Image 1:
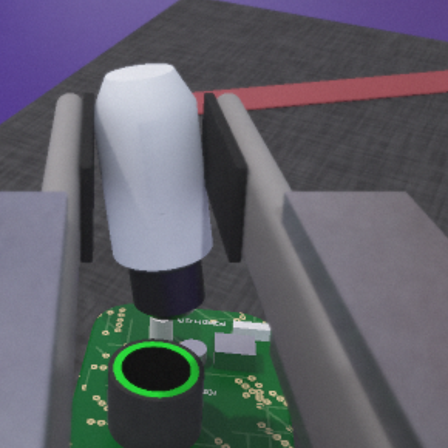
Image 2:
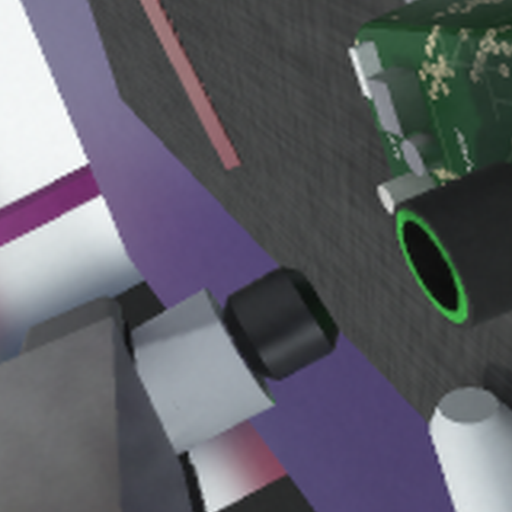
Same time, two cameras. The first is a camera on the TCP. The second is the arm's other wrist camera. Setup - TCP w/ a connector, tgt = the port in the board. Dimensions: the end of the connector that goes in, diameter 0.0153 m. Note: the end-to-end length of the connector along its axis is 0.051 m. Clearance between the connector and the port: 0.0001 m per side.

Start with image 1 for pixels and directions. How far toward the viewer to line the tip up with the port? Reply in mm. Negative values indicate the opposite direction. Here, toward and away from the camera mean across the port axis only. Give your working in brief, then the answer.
Image 1: tip at [170, 307], port at [156, 368]
Image 2: tip at [320, 300], port at [429, 265]
Let g be the gap along the axis, d the offset away from image 1's camera, and s the offset to the right in image 1
s ≈ 2.7 mm
In image 1 it looks 12.5 mm out along the axis: 0.79 g + 0.62 d - 0.01 s = 12.5
In image 2 it looks 15.9 mm out along the axis: 0.96 g + 0.26 d - 0.13 s = 15.9
Solving: g = 17.5 mm, d = -2.1 mm
Final answer: -2.1
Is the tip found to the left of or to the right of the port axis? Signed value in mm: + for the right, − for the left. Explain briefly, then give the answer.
Tip at [170, 307], port at [156, 368]
Gap along the axis ≈ 17.6 mm
Pushed straight in, it lands at [167, 375]
Its miss has a component of 12.1 px to the right
Scale that way ≈ 4.53 px/mm
Offset = 12.1 / 4.53 = 2.7 mm
Final answer: 2.7
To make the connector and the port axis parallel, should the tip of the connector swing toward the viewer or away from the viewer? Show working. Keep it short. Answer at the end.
If it were straight, the connector would be seen about 56° from end-on
It's seen about 60° from end-on
Its tail end leans 60 - 56 = 4° away from the viewer, so its tip points toward the viewer
Final answer: away
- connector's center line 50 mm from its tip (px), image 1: [140, 78]
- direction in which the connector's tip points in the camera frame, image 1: [0.14, 0.95, 0.26]
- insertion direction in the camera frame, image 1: [0.00, 0.94, 0.34]
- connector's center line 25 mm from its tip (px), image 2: [179, 377]
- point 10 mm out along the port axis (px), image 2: [367, 291]
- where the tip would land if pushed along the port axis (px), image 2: [431, 254]
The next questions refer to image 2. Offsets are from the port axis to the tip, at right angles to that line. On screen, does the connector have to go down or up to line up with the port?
Down
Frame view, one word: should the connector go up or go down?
down
